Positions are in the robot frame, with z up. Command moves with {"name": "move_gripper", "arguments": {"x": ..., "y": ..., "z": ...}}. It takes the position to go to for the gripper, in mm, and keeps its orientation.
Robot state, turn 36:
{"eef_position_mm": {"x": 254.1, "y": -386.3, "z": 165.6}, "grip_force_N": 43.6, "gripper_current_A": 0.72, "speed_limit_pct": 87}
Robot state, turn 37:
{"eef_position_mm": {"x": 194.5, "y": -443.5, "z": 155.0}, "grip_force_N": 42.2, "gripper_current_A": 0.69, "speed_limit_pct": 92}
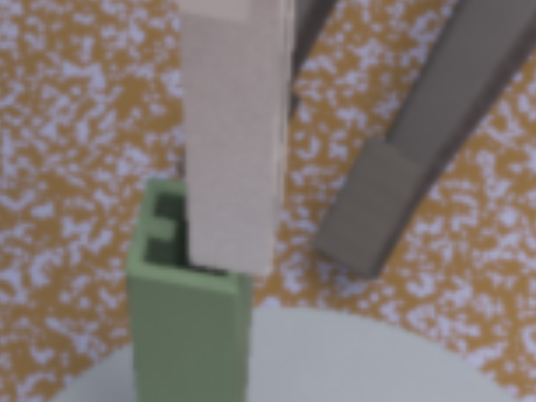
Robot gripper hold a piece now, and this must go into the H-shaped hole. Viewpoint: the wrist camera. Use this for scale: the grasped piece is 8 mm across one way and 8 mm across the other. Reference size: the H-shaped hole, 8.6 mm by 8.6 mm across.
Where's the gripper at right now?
{"x": 194.5, "y": -443.5, "z": 155.0}

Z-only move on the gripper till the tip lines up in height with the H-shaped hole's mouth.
{"name": "move_gripper", "arguments": {"x": 194.5, "y": -443.5, "z": 153.2}}
